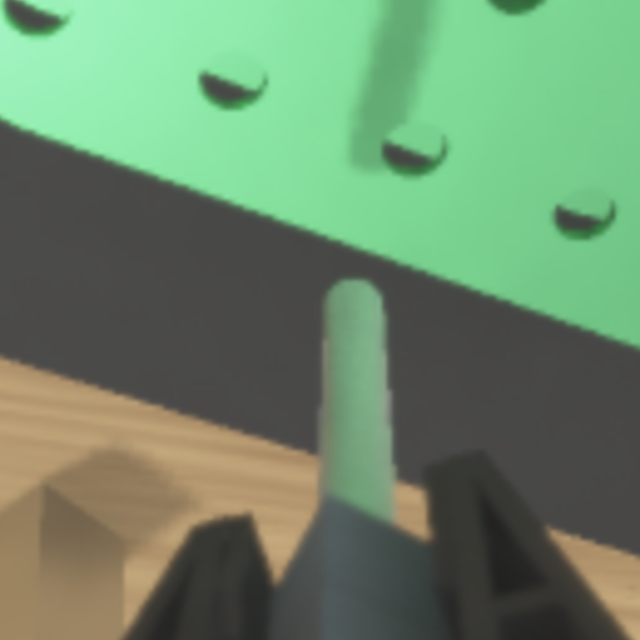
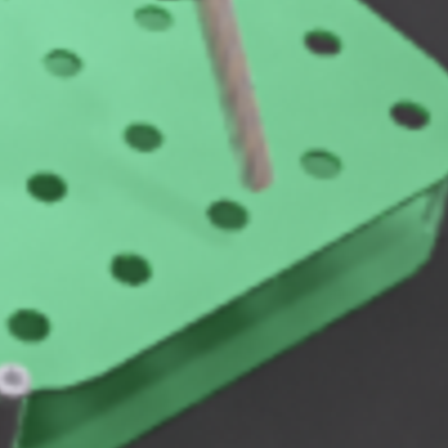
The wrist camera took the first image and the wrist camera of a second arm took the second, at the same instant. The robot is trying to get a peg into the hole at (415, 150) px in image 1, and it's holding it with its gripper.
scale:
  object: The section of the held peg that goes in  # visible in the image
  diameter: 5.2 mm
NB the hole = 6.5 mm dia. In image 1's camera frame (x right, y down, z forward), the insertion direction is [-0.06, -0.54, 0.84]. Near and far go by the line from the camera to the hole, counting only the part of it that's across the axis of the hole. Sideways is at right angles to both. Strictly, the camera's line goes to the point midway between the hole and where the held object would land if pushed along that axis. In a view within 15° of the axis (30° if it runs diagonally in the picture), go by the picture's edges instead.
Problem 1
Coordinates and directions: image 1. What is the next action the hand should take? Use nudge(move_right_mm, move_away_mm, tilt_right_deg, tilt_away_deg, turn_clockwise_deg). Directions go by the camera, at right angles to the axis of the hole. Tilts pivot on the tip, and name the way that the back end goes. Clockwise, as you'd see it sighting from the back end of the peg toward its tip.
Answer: nudge(9.0, -2.2, 3, 20, 0)
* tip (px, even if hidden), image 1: x=353, y=304
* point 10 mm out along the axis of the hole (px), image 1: x=432, y=209
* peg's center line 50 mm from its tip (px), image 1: x=357, y=598
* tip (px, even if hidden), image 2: x=257, y=181
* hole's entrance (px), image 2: x=228, y=215
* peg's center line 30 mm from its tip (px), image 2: x=220, y=33
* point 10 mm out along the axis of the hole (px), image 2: x=240, y=171
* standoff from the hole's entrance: 18.0 mm
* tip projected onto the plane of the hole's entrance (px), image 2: x=234, y=261
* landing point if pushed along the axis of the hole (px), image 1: x=330, y=189
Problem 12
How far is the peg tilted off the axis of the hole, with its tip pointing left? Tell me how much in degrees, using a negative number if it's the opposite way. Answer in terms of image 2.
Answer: -19.9
